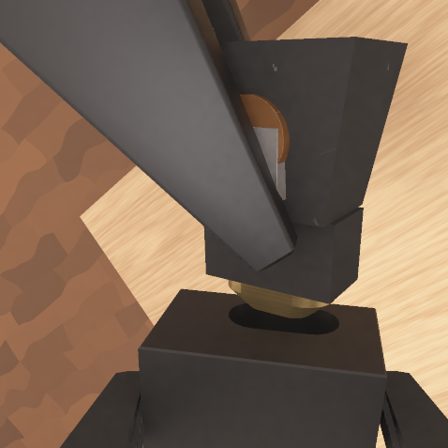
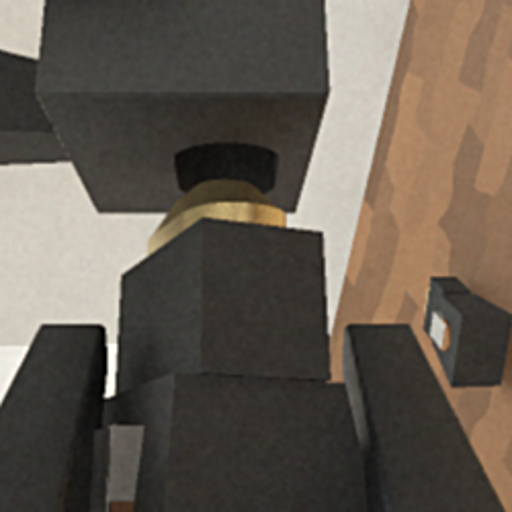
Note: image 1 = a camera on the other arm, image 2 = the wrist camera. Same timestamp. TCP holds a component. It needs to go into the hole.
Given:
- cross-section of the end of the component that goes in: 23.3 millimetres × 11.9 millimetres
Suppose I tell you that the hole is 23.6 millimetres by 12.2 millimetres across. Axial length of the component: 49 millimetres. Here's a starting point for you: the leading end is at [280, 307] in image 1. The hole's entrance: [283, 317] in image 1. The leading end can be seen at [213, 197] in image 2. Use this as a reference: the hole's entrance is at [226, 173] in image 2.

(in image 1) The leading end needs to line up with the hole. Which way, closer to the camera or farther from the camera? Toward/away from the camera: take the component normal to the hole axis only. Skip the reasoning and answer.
farther
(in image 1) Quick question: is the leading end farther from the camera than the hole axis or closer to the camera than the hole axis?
closer
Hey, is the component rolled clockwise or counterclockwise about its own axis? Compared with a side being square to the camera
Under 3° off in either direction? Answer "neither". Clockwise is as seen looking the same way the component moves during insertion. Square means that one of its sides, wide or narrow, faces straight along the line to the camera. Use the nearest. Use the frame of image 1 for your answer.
clockwise
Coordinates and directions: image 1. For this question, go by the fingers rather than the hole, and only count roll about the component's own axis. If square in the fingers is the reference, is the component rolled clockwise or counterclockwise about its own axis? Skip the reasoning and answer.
clockwise
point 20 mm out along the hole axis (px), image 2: [226, 349]
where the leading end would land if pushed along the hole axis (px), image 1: [279, 320]
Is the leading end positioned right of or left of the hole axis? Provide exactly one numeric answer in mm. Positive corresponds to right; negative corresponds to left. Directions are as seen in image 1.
-1
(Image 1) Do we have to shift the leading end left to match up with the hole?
no
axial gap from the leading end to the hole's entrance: 3 mm
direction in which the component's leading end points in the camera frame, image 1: [0.01, 0.92, 0.38]
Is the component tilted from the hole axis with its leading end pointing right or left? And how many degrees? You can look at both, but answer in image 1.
right, 2°
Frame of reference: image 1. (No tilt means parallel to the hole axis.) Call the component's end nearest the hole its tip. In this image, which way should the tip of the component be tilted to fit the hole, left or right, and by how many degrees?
Left, 2 degrees
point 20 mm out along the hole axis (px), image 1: [289, 227]
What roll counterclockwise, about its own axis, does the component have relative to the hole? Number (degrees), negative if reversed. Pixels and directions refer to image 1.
-23
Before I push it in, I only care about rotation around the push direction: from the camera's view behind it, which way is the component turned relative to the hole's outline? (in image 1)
Clockwise
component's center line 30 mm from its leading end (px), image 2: [211, 483]
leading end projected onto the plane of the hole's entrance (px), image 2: [214, 171]
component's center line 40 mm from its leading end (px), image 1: [284, 102]
